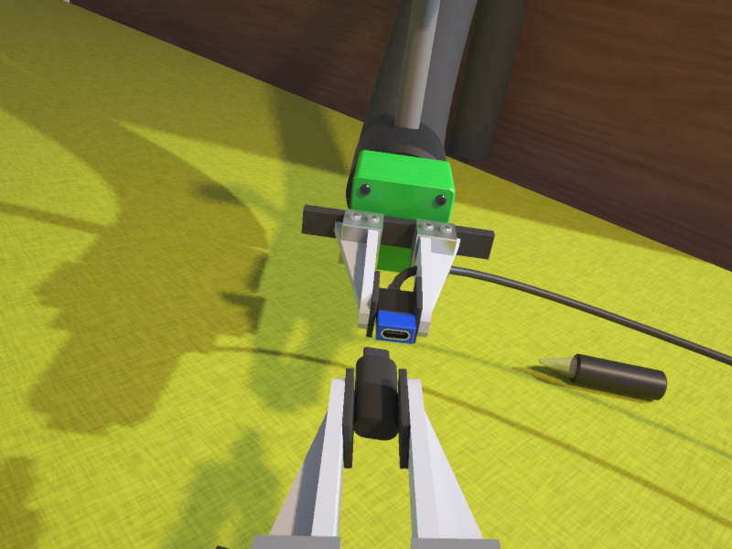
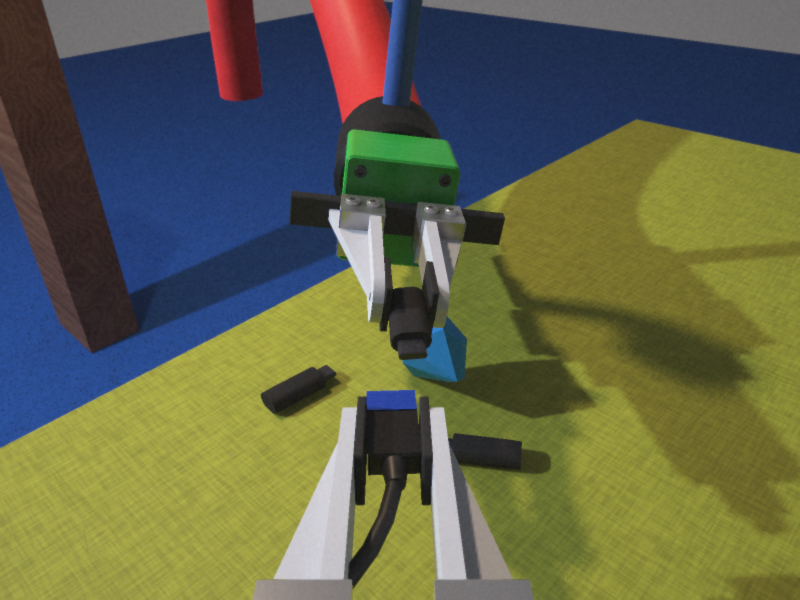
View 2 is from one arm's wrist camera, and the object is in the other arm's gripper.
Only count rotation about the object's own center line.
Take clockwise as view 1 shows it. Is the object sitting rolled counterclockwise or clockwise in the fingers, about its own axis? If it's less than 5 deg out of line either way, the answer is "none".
Clockwise
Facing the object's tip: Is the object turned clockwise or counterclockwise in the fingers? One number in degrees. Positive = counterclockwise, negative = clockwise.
+11
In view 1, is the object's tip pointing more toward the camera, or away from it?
Away
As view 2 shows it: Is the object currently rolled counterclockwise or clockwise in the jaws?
Counterclockwise
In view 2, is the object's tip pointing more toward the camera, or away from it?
Toward
